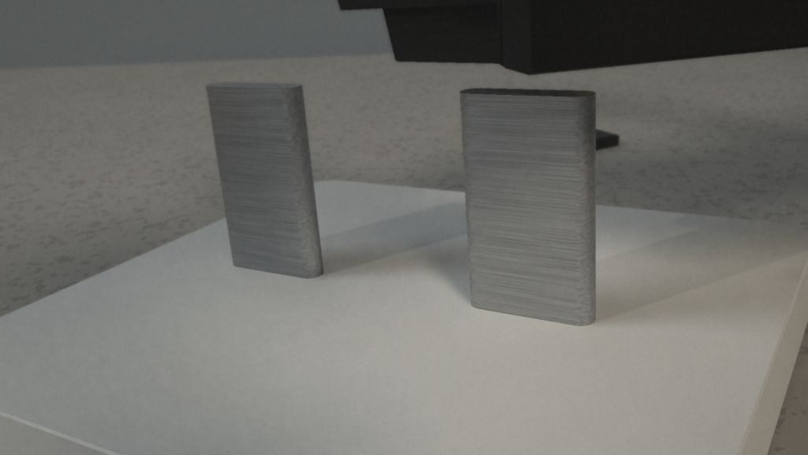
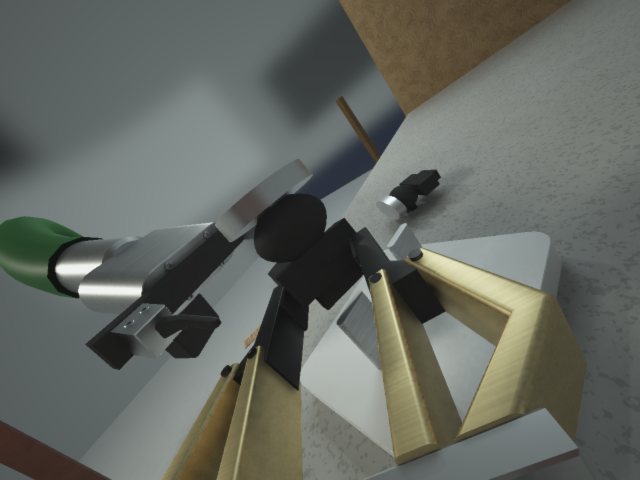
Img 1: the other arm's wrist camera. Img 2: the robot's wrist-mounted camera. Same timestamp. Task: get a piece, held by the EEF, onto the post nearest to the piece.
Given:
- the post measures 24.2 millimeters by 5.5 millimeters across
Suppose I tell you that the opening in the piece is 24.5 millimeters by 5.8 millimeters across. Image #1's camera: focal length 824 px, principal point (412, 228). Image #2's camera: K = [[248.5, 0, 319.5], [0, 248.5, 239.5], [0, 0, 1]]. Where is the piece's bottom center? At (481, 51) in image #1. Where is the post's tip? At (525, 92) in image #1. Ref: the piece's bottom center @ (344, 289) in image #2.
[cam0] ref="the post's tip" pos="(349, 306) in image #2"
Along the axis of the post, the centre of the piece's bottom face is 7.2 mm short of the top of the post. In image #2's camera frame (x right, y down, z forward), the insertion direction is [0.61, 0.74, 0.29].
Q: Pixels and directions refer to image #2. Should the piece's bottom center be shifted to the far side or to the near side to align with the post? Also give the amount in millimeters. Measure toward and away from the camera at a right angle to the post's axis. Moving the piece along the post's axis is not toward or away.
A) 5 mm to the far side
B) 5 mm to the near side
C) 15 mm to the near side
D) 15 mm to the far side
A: B
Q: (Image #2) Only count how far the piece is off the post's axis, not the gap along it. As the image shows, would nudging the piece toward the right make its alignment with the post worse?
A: Yes
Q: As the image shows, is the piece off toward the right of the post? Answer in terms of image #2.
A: Yes
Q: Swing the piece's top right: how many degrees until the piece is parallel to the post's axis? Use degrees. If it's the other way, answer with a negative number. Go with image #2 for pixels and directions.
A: 0
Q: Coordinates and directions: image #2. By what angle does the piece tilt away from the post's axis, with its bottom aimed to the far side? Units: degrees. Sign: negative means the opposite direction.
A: -11
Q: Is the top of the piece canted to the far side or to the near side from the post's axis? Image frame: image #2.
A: far side
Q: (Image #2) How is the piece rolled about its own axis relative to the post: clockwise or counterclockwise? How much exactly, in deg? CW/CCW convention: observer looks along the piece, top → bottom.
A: 15° clockwise
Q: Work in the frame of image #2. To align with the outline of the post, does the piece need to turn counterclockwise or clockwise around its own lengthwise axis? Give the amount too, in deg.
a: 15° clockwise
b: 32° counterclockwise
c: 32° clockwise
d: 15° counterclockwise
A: d
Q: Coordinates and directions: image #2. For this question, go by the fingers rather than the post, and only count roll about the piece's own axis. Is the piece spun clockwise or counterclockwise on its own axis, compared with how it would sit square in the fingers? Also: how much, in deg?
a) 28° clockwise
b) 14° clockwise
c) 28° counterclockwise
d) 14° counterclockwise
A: c
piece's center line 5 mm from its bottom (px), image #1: (475, 21)
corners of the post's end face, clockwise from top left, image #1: (455, 93), (469, 87), (599, 90), (587, 97)
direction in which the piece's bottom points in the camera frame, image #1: [0.23, 0.88, 0.42]
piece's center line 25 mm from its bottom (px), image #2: (315, 255)
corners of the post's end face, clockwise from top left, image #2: (357, 290), (363, 290), (341, 325), (334, 324)
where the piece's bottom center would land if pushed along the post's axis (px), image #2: (352, 297)
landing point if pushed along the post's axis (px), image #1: (483, 94)
